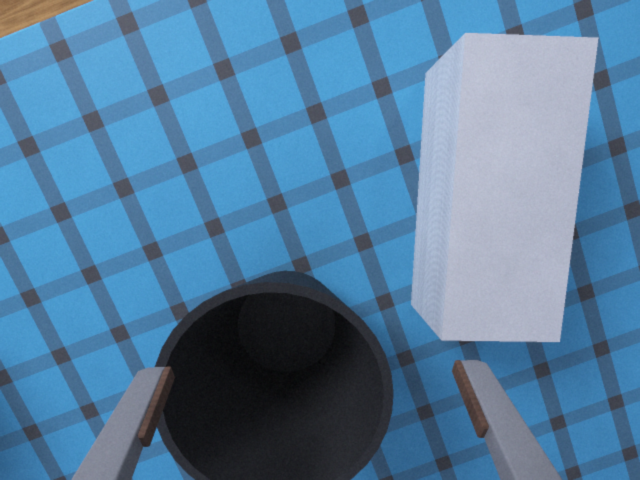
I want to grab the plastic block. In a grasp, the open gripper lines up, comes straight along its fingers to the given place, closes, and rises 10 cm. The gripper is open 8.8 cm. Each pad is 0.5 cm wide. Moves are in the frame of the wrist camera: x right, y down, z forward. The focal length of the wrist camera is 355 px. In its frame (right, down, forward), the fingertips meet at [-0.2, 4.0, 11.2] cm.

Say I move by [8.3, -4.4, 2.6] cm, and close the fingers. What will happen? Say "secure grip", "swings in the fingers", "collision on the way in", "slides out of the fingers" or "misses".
misses

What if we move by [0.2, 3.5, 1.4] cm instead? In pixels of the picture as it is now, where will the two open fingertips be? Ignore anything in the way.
[195, 454] and [442, 447]

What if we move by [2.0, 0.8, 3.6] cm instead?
[258, 357] and [468, 352]
